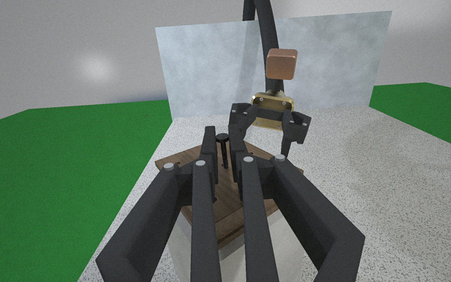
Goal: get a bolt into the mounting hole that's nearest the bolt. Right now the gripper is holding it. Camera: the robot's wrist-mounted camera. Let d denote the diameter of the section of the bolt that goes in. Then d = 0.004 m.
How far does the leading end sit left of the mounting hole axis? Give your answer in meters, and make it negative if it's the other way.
-0.001
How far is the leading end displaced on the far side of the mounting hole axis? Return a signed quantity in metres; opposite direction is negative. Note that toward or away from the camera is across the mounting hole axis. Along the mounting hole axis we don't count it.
-0.004
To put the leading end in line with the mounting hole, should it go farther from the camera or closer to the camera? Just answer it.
farther
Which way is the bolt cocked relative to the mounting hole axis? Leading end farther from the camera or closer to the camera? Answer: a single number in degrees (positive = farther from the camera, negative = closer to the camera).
4
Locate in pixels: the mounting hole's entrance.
(224, 164)
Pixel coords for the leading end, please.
(226, 167)
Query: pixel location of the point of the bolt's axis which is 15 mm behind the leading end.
(224, 151)
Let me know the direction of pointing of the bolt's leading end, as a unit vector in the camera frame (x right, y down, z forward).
[0.10, 0.86, 0.50]
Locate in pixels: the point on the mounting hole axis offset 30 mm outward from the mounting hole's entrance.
(221, 129)
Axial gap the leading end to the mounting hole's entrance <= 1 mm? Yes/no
yes
